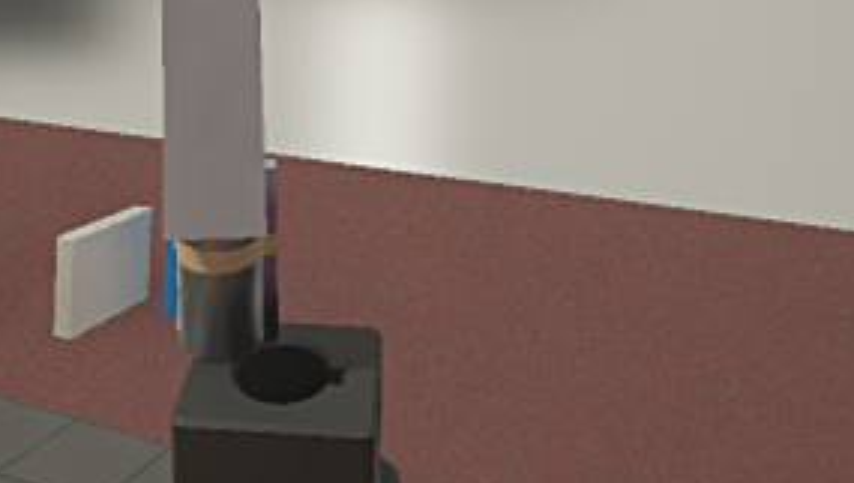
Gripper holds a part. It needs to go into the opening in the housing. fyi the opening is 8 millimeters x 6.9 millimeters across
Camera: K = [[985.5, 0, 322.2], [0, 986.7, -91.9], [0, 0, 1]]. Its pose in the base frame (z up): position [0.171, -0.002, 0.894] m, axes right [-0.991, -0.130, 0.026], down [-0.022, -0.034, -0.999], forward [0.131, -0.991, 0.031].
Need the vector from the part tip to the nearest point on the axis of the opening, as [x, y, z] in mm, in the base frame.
[-5.3, 3.0, -0.7]
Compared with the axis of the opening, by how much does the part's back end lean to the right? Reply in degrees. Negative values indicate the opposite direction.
0
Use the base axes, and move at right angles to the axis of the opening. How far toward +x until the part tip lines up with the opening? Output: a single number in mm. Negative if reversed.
-5.3
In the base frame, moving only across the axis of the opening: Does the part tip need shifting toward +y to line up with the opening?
yes
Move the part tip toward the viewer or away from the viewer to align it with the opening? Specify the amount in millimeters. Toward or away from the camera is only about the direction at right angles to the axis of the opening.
toward, 4.1 mm
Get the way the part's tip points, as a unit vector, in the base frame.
[0.00, -0.22, -0.98]
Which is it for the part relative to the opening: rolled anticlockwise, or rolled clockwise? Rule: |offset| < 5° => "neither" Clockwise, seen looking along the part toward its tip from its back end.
anticlockwise
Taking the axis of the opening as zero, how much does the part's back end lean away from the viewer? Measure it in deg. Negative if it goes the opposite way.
0
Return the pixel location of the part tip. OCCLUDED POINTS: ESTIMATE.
(222, 336)
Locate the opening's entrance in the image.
(282, 369)
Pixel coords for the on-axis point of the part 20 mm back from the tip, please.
(216, 93)
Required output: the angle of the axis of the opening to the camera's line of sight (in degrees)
54°
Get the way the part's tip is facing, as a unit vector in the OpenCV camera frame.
[0.00, 0.98, 0.19]
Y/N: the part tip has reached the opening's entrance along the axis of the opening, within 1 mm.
yes
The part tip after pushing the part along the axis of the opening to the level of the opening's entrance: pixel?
(222, 338)
